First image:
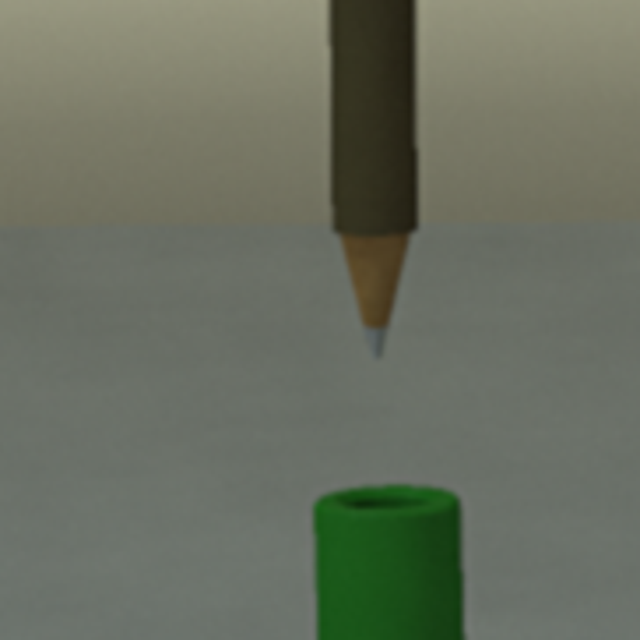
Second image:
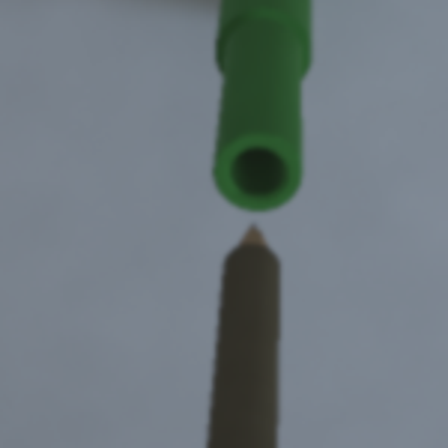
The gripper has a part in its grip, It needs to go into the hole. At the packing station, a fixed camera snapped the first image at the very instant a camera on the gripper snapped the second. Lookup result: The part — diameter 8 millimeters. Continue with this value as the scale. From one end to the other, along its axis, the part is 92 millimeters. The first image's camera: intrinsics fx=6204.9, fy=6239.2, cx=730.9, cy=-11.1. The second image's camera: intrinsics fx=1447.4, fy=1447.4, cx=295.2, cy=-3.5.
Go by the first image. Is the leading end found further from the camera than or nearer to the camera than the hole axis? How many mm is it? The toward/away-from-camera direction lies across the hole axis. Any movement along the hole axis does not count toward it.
further, 0.8 mm

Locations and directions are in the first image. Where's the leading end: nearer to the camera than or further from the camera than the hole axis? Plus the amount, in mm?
further, 0.8 mm
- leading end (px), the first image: x=376, y=357
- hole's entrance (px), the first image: x=387, y=498
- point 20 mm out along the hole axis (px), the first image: x=380, y=286
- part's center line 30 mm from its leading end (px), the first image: x=373, y=37
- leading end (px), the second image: x=254, y=224
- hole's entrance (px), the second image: x=257, y=173
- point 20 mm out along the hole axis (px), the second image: x=254, y=243
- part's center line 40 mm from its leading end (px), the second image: x=245, y=391
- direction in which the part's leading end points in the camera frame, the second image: [0.00, -0.35, 0.94]
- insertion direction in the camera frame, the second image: [0.00, -0.37, 0.93]
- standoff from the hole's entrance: 13.1 mm
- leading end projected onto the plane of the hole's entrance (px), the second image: x=256, y=179
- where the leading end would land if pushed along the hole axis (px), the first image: x=380, y=497

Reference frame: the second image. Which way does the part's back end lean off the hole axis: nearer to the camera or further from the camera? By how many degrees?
nearer, 1 degree

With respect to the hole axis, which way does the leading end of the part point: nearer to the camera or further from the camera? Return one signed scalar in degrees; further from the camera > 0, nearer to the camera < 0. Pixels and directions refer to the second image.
1
